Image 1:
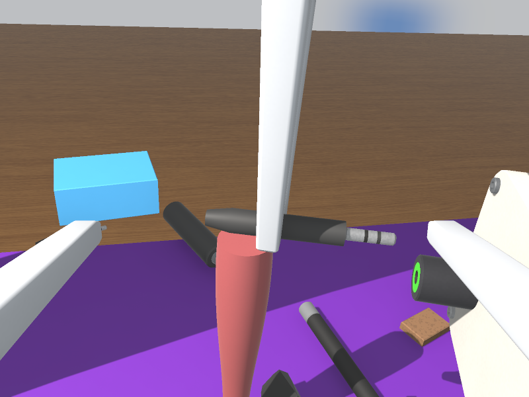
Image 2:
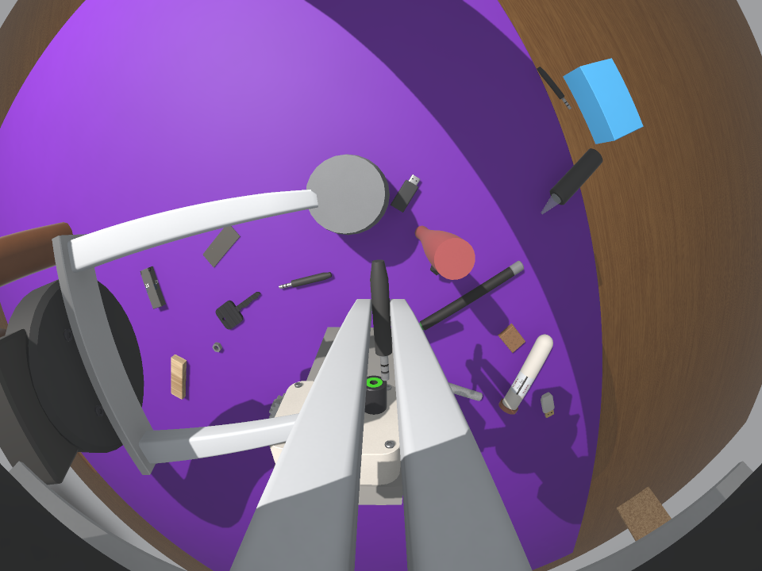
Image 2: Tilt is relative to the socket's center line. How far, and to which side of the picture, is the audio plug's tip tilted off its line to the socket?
3° to the right
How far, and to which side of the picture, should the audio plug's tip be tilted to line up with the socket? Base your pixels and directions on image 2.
3° to the left
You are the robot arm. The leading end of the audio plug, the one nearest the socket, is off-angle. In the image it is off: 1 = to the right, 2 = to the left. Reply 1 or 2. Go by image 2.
1
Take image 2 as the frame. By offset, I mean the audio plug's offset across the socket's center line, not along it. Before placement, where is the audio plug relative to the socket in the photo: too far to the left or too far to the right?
It's too far to the right.
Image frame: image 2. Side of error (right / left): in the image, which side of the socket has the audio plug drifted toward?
Right
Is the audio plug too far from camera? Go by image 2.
No
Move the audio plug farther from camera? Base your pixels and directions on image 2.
Yes
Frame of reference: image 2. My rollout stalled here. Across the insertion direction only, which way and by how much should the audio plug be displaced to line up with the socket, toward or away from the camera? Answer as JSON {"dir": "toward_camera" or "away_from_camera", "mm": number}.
{"dir": "away_from_camera", "mm": 7.6}
